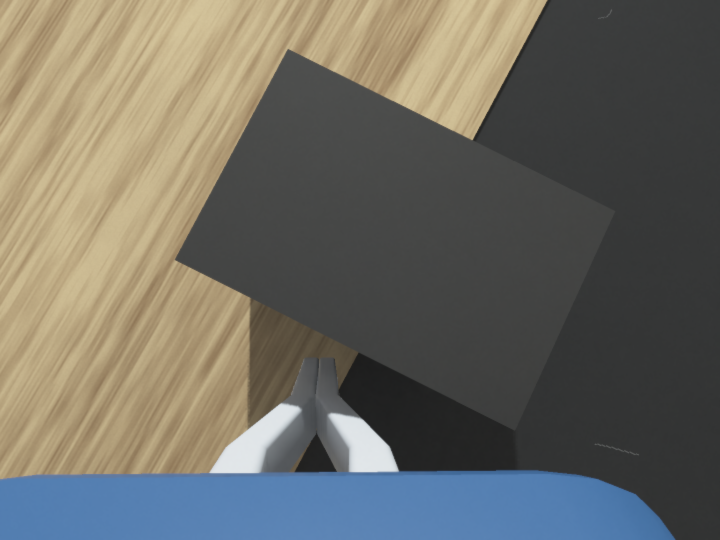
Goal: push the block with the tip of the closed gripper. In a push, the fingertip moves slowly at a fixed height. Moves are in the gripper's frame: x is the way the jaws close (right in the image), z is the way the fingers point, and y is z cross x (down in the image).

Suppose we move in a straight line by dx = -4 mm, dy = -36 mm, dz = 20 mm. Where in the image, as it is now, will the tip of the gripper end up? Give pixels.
[310, 250]

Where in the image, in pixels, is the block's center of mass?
[385, 251]

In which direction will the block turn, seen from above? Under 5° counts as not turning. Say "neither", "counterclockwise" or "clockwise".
clockwise
